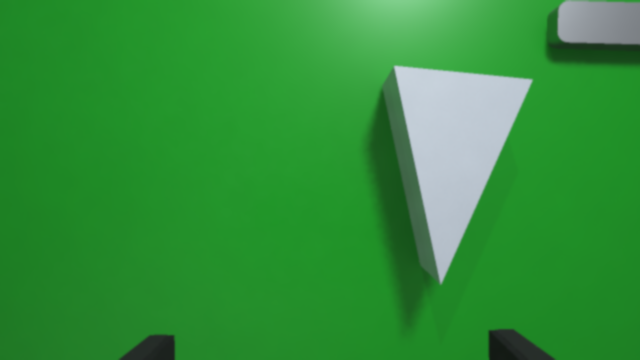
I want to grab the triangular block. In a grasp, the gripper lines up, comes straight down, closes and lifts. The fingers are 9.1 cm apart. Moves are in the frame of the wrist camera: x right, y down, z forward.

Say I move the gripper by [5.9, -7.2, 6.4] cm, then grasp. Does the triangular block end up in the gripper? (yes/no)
yes

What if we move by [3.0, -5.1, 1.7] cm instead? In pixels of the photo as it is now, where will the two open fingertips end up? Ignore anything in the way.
[283, 181] and [562, 175]

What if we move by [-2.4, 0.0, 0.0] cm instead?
[92, 355] and [403, 350]

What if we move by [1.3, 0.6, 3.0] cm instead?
[237, 342] and [494, 338]

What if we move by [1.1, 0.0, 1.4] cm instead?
[222, 339] and [506, 335]

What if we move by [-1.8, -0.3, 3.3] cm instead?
[153, 312] and [405, 308]

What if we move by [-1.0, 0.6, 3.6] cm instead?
[178, 337] and [426, 333]
